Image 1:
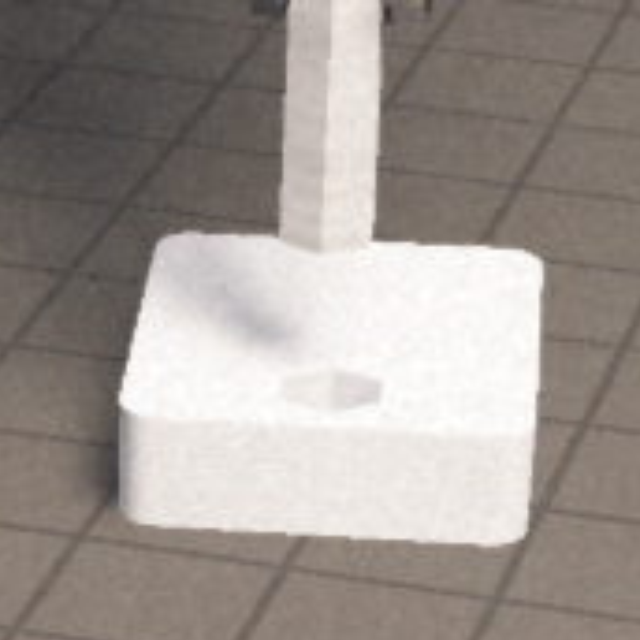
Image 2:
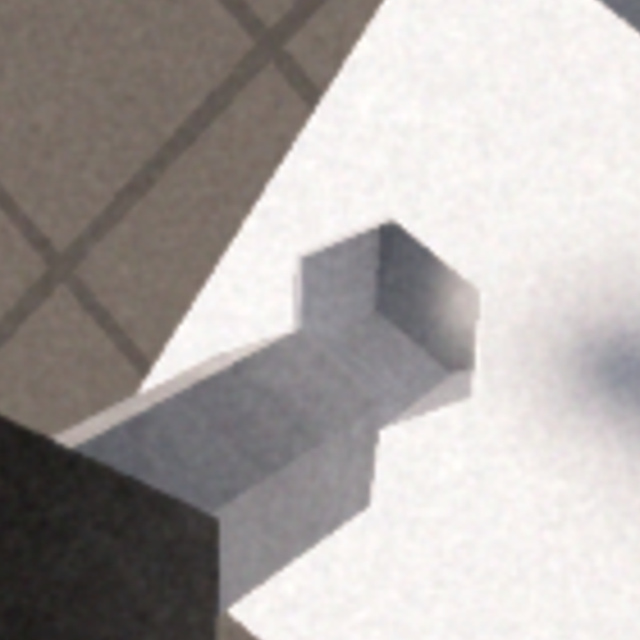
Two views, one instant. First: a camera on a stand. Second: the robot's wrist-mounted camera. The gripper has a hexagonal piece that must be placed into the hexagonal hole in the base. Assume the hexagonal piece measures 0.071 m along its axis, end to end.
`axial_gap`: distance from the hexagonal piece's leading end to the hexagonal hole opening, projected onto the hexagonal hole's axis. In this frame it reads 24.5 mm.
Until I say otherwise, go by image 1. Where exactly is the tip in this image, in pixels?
(326, 234)
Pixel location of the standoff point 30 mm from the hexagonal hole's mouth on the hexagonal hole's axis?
(339, 209)
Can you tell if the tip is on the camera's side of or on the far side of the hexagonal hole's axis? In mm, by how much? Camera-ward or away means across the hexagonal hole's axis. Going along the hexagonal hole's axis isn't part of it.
Far side, 3.1 mm
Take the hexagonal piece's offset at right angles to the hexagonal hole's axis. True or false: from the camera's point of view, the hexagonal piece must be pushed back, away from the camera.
False
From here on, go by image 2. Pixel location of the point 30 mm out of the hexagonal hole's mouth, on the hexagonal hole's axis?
(211, 446)
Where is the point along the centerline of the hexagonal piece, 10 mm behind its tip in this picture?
(221, 473)
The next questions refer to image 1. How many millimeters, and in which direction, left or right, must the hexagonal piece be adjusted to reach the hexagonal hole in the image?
1.8 mm, right
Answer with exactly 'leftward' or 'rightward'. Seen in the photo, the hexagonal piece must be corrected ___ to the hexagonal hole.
rightward
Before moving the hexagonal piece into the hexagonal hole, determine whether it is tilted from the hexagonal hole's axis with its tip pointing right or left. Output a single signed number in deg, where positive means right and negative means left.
0
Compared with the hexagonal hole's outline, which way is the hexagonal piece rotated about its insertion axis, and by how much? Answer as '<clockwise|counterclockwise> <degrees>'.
clockwise 3
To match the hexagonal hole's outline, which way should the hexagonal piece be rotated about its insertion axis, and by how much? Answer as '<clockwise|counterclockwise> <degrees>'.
counterclockwise 3
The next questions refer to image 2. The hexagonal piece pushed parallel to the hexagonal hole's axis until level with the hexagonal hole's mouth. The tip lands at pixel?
(424, 335)
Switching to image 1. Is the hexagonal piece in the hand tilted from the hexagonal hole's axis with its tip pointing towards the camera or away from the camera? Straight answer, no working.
Away
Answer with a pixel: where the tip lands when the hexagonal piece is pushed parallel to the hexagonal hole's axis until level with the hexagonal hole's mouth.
(319, 378)
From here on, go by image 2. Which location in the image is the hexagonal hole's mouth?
(384, 328)
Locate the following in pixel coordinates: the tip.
(291, 430)
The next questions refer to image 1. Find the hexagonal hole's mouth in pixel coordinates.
(330, 387)
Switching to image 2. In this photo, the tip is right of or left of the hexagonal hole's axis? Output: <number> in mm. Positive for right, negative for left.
3.6
